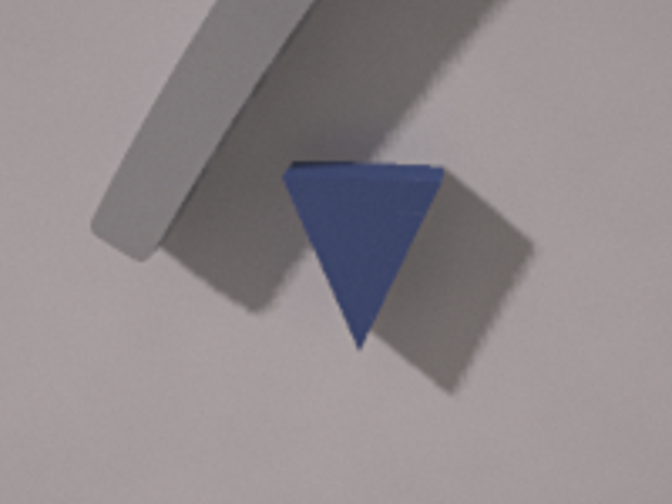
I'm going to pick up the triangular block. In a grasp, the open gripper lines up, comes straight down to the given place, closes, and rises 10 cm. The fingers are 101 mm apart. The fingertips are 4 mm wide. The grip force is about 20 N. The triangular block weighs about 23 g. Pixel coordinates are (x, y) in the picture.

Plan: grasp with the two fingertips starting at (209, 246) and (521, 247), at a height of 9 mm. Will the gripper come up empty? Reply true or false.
false
